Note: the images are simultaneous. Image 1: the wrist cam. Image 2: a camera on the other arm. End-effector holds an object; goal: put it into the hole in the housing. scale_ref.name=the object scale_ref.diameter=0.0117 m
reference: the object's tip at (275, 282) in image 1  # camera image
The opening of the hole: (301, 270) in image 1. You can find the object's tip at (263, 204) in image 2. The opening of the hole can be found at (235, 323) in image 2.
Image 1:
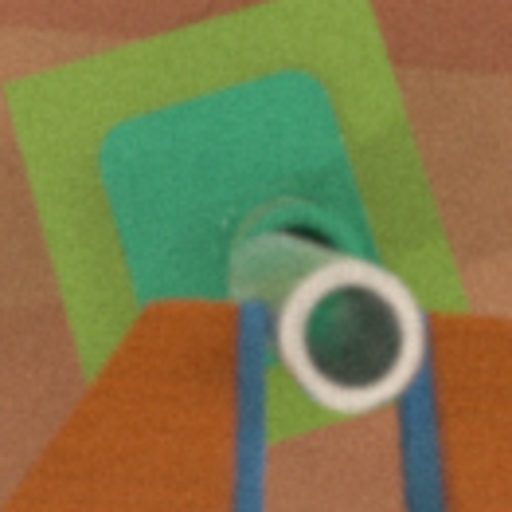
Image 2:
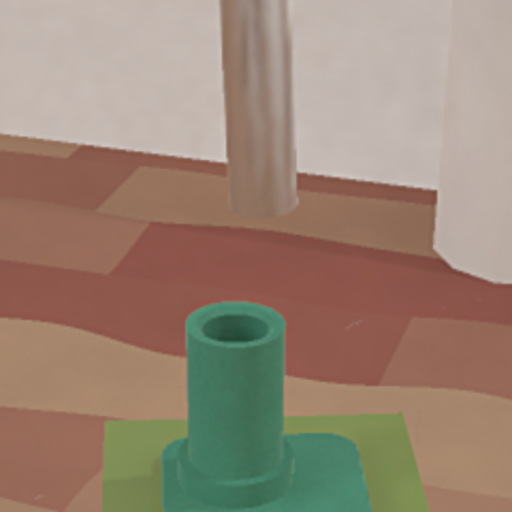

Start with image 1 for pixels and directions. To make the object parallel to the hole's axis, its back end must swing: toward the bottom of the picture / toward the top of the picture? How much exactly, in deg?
1° down
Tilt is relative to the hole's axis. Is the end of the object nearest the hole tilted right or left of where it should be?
left
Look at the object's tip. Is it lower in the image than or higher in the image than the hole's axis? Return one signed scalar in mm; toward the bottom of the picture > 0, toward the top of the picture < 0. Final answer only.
-0.4
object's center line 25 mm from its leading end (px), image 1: (297, 297)
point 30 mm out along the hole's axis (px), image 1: (319, 290)
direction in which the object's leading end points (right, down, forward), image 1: [-0.05, 0.19, 0.98]
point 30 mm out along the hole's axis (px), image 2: (235, 165)
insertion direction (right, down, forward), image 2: [-0.01, 0.83, 0.56]
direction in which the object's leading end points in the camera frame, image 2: [0.04, 0.82, 0.57]
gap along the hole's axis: 23.7 mm
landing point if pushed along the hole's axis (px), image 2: (261, 328)
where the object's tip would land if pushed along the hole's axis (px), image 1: (265, 267)
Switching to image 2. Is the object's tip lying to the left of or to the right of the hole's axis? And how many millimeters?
4.7 mm right
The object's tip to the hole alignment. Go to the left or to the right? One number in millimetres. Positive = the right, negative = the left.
-4.7
